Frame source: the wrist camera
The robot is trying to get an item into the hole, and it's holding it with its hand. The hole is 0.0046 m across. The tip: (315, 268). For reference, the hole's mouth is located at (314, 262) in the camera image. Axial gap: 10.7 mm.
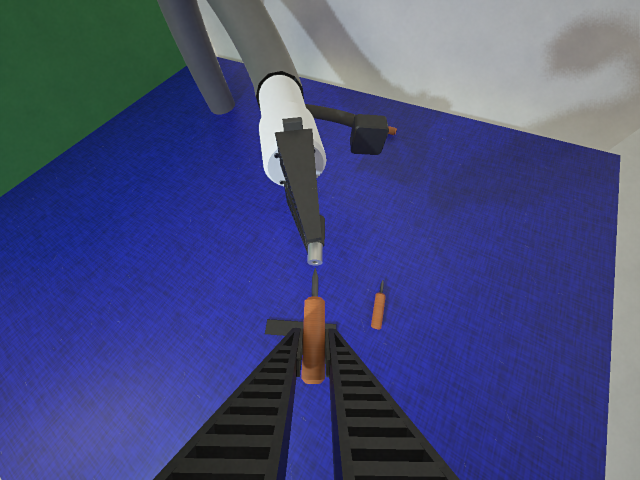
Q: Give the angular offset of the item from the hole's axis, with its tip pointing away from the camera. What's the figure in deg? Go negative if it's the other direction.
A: -2
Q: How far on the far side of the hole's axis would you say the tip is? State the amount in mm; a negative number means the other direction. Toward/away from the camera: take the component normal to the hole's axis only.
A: -15.8
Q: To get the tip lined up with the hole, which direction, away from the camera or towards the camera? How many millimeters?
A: Away, 15.8 mm
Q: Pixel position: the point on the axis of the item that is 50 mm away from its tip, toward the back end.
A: (313, 352)
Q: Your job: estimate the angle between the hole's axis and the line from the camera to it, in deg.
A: 67°
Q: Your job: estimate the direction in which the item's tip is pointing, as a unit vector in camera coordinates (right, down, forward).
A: [0.01, -0.89, 0.45]
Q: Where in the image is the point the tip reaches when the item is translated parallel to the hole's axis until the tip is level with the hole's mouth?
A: (315, 253)
